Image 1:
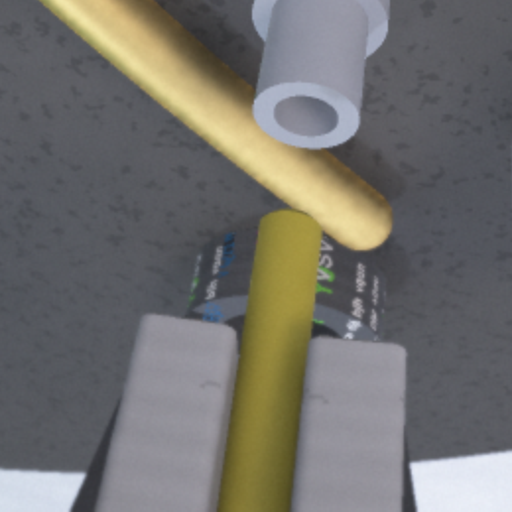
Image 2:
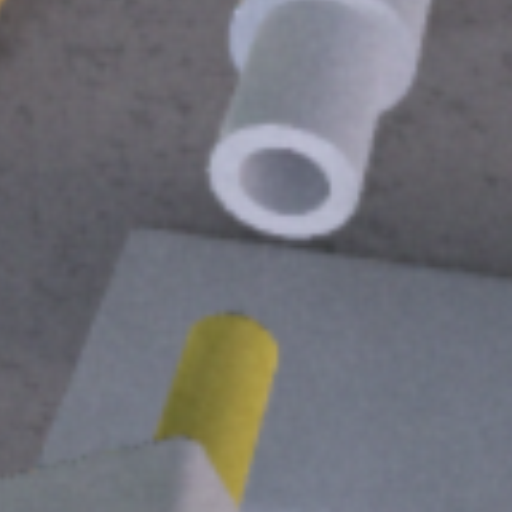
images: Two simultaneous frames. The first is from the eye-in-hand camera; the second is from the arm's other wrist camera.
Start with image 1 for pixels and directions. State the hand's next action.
It's lined up and straight, so guide it straight in.
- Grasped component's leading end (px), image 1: (292, 219)
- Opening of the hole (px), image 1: (305, 116)
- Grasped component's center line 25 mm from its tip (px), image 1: (257, 482)
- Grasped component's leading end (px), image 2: (236, 333)
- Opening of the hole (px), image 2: (283, 182)
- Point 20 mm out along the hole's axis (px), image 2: (202, 460)
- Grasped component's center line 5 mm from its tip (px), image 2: (214, 408)
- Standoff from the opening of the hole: 11.8 mm
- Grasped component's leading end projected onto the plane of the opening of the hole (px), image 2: (281, 182)
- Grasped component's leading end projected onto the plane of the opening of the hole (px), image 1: (306, 117)
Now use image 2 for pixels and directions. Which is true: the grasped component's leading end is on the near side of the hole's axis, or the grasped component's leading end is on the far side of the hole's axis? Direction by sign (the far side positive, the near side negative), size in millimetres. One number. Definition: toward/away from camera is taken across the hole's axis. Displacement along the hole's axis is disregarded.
0.1
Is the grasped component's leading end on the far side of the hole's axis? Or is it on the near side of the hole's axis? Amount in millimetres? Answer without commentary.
Far side, 0.1 mm
